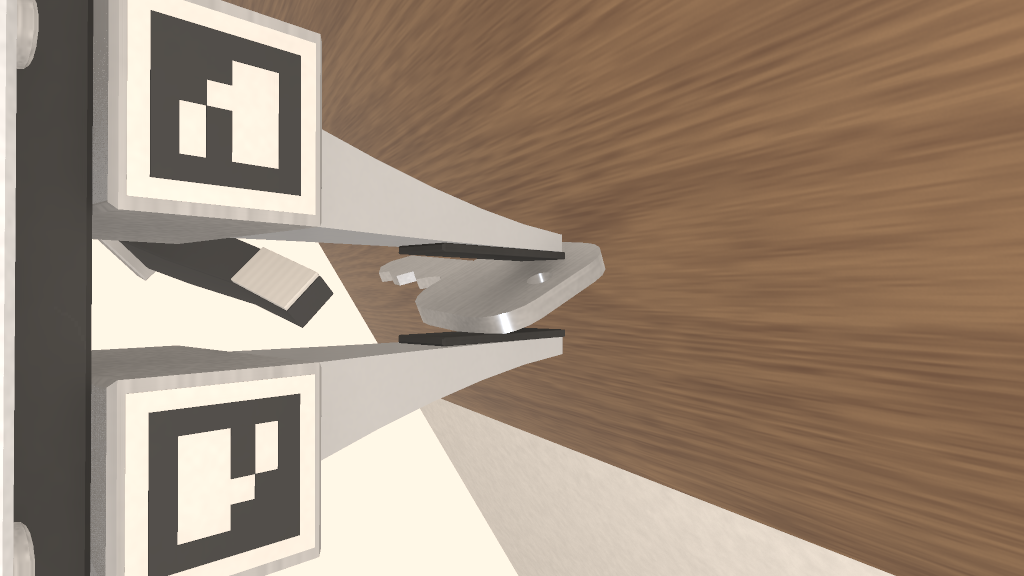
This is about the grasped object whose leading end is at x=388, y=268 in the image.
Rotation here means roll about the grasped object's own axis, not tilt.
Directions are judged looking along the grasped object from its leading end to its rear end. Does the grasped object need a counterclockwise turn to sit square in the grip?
Yes
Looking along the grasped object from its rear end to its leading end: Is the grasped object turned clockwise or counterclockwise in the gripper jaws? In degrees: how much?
27° counterclockwise
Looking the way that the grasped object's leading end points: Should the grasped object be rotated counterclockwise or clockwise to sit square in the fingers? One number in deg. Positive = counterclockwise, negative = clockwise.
-27
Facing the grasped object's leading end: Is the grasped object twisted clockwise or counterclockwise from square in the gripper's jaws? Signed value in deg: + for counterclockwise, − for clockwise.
-27
